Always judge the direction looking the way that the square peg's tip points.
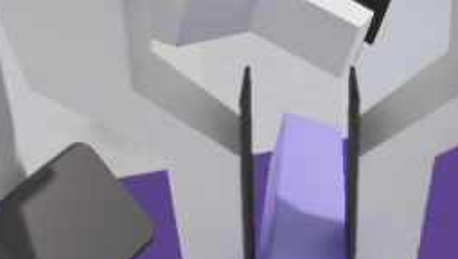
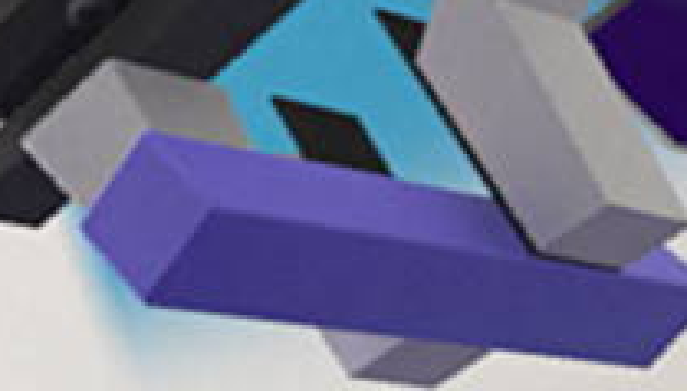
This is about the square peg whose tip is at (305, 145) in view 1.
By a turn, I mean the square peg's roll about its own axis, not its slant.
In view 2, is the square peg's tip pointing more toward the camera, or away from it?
toward

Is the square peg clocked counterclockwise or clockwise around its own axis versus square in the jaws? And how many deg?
clockwise, 15.5 degrees

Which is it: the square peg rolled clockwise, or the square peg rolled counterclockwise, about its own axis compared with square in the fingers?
clockwise

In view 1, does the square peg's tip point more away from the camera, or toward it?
away
